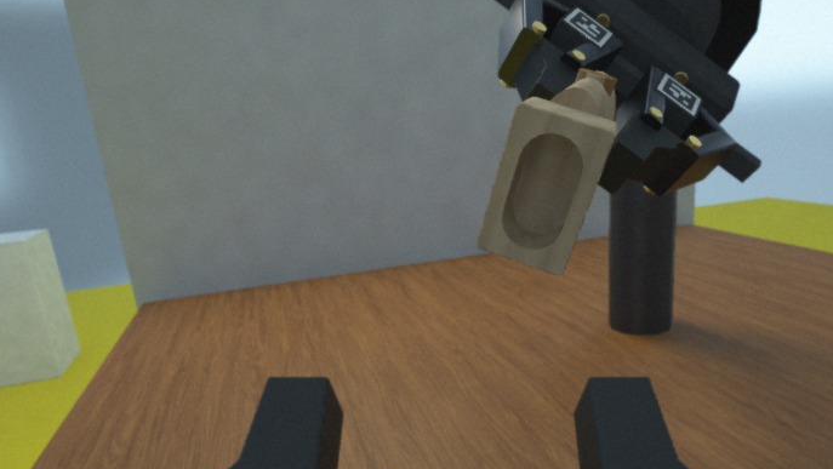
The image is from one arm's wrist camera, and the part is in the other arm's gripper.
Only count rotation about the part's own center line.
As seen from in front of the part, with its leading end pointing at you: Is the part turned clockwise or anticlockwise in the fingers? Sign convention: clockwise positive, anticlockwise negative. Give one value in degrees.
-18

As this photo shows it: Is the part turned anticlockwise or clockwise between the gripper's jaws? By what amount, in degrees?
anticlockwise, 18°
